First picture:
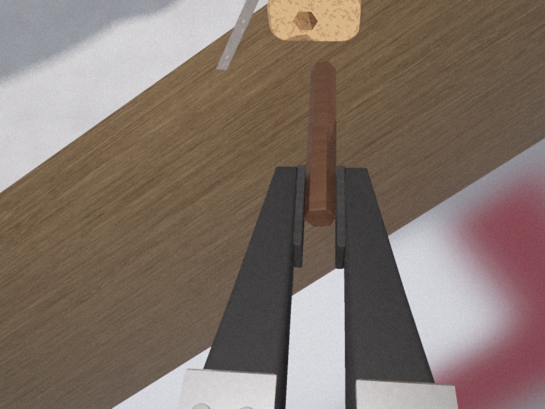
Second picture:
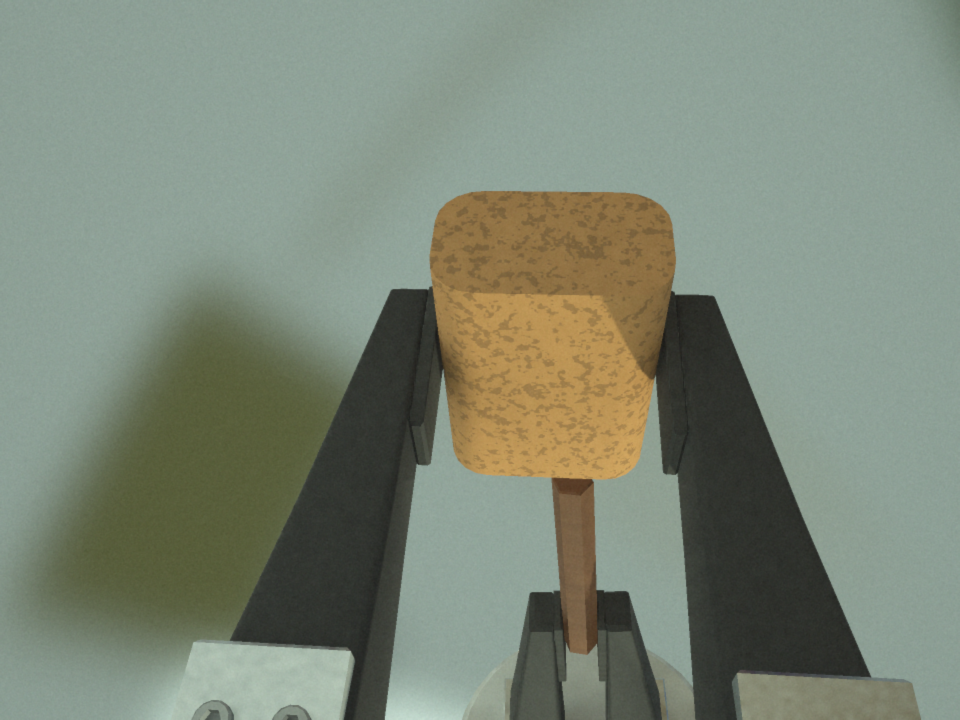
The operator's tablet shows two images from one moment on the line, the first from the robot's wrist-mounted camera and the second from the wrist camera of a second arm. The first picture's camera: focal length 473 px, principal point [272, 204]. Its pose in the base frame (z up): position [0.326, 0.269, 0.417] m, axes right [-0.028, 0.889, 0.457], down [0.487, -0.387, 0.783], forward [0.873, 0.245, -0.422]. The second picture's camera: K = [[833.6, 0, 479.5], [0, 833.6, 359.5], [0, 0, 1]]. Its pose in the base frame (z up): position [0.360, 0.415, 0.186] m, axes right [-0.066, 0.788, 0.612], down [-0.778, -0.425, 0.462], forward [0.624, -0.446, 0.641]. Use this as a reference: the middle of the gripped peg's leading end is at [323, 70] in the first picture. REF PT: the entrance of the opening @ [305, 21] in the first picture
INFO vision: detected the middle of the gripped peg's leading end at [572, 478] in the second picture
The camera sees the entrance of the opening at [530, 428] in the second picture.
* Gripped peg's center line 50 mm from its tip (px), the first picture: [320, 177]
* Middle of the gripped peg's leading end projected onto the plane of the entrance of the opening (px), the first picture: [328, 27]
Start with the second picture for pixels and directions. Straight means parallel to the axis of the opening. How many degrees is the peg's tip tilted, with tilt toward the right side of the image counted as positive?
-4°
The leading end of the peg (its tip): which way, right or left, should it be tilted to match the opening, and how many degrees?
Right, 4°
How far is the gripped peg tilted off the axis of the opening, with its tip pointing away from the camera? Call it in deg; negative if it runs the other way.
8
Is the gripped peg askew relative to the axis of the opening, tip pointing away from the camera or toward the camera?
Away
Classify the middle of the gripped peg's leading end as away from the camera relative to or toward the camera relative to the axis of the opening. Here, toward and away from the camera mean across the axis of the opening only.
Away
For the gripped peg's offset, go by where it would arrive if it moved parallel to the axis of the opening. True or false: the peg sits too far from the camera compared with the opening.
True
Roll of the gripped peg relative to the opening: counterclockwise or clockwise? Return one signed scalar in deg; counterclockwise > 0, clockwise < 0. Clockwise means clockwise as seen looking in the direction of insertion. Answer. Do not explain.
8
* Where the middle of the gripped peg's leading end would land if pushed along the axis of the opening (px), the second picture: [577, 417]
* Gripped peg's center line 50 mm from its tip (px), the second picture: [579, 610]
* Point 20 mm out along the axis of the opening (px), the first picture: [299, 59]
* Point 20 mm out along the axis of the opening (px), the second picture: [530, 484]
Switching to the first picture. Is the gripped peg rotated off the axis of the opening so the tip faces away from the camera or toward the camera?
Away
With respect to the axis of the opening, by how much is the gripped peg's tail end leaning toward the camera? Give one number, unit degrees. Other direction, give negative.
9
